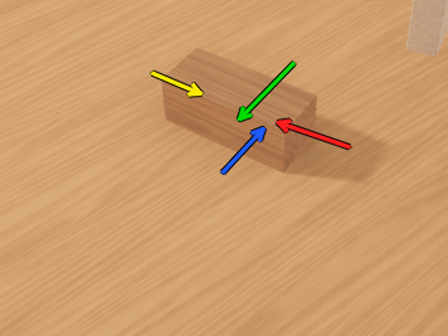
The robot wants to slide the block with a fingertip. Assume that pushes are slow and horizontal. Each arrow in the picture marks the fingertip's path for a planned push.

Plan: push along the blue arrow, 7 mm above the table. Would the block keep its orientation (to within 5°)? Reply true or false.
false
